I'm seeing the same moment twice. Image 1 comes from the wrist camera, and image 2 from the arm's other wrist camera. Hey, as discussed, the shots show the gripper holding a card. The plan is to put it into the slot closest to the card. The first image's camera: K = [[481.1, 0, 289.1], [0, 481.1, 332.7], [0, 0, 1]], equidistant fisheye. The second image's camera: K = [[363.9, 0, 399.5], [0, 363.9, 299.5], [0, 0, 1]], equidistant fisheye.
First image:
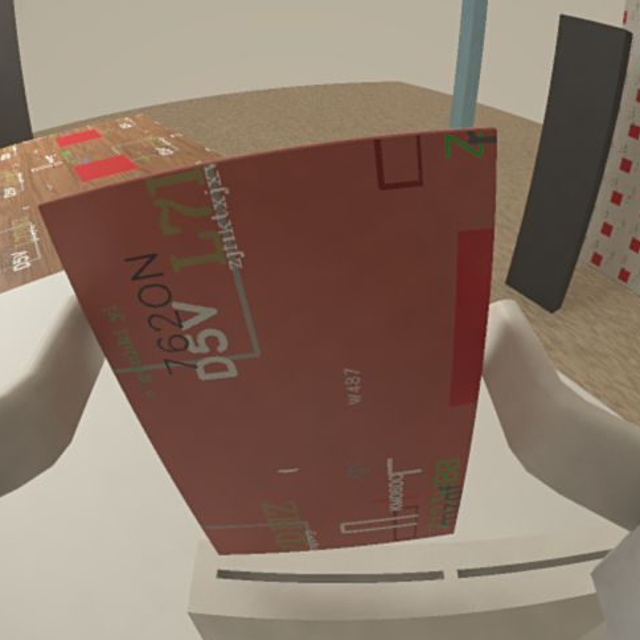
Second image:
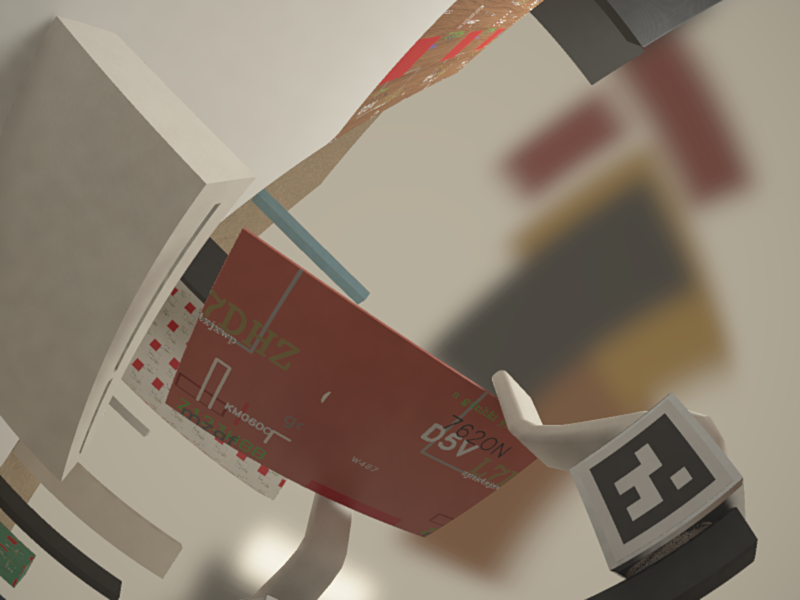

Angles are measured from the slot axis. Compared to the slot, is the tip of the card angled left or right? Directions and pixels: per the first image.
Right.

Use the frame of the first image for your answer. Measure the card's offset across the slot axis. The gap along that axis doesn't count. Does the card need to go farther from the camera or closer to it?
Closer to the camera, by 3.3 mm.

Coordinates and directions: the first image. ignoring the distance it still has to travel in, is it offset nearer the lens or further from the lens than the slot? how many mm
further from the lens, 3.3 mm

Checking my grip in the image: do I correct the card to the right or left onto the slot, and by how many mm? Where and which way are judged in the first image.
Right, 0.8 mm

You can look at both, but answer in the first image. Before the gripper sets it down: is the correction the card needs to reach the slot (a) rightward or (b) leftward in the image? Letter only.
a

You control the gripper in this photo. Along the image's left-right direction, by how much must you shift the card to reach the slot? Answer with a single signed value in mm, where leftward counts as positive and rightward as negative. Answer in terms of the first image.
-0.8 mm
